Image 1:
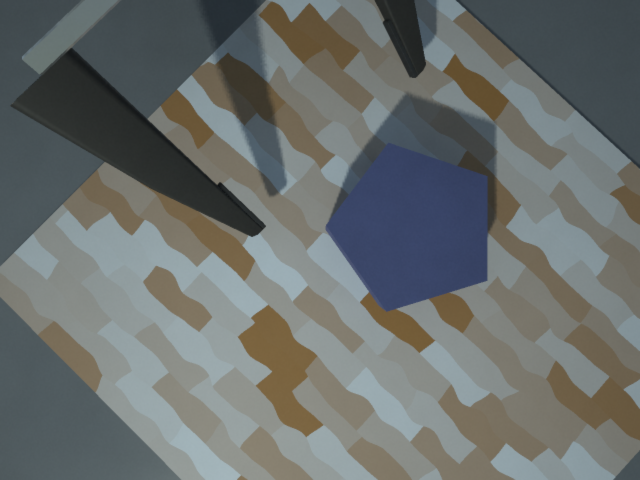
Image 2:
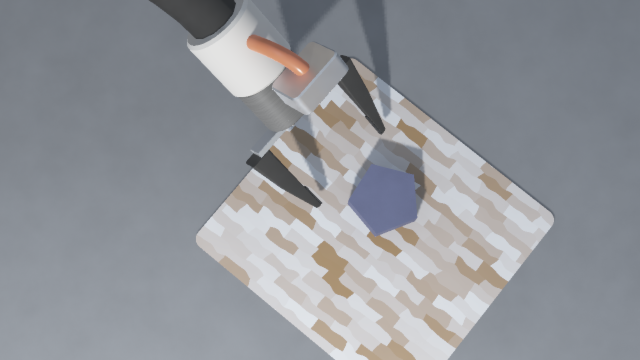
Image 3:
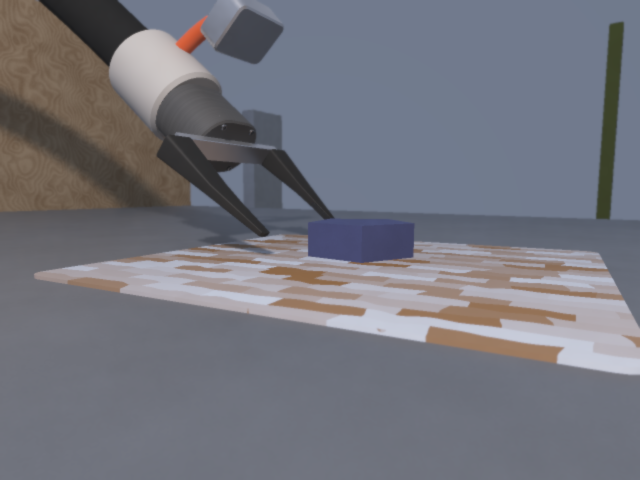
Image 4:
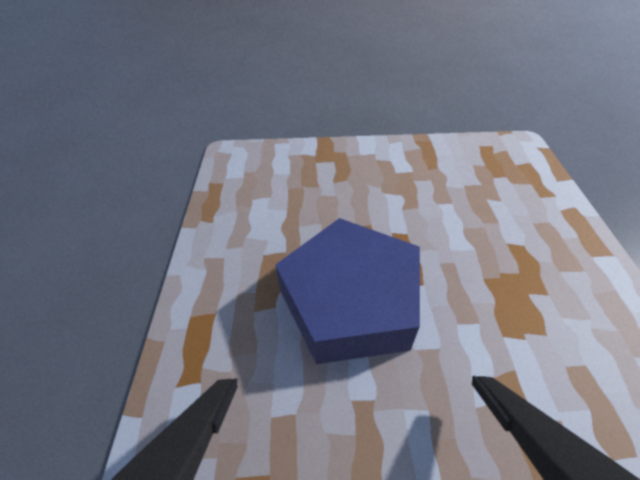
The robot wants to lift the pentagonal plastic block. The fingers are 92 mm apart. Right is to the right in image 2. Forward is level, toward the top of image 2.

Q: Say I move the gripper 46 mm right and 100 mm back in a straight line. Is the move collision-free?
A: No.
